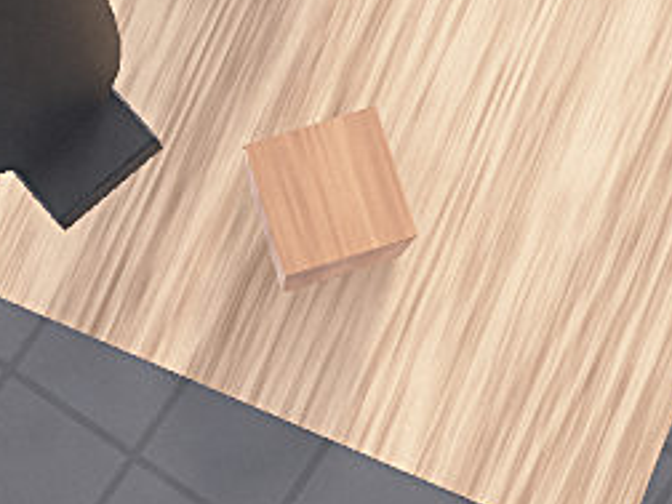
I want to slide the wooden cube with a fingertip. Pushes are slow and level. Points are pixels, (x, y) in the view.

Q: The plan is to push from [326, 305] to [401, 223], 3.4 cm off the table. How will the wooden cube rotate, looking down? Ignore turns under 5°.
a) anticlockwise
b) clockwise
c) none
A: a
